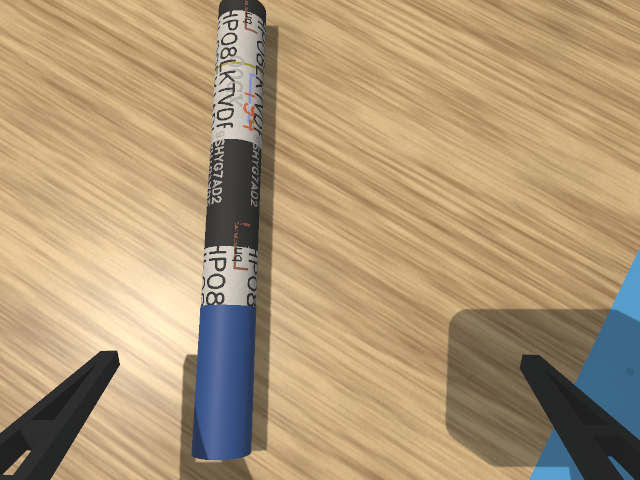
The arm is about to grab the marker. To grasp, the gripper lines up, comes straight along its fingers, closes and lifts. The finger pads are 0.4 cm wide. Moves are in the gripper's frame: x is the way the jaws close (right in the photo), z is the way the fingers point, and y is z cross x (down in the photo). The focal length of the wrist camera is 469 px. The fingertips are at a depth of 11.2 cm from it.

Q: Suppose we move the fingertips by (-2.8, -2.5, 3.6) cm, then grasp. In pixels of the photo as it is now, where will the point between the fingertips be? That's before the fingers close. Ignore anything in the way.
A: (222, 210)

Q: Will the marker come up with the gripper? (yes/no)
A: no
